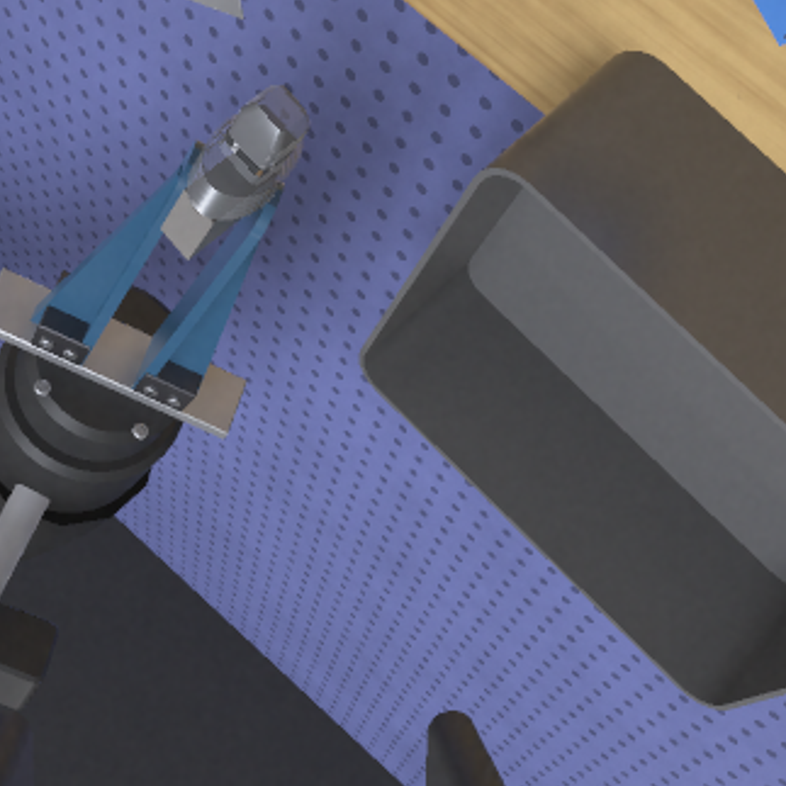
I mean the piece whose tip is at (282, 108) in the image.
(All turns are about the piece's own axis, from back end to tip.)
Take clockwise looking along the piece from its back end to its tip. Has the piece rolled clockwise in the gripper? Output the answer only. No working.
No

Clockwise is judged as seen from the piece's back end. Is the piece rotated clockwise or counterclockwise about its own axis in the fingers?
Counterclockwise

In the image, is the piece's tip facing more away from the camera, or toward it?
Toward
